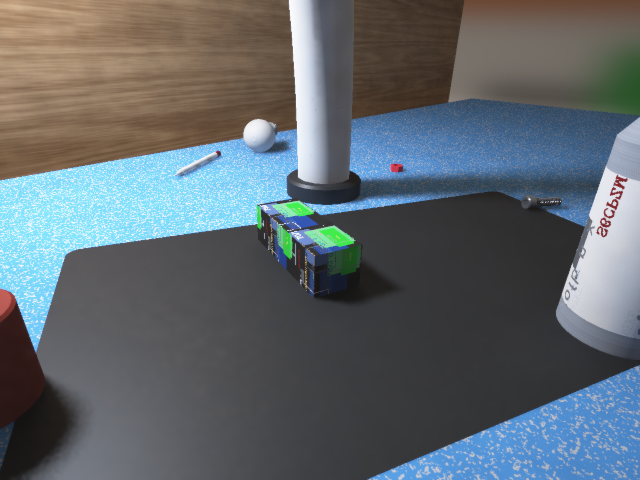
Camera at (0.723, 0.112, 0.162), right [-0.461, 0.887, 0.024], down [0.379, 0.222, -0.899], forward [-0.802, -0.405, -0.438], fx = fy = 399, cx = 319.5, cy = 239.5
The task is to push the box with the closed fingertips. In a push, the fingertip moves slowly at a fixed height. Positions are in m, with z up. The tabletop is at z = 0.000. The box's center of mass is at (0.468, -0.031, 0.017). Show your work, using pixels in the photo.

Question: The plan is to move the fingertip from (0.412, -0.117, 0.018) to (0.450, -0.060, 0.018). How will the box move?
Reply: Center of mass: (303, 241)
Path: (257, 201) to (286, 226)
The line of the push goes through the center of mass.
That leaves almost no lever to turn it.
Answer: It slides along with almost no turn.
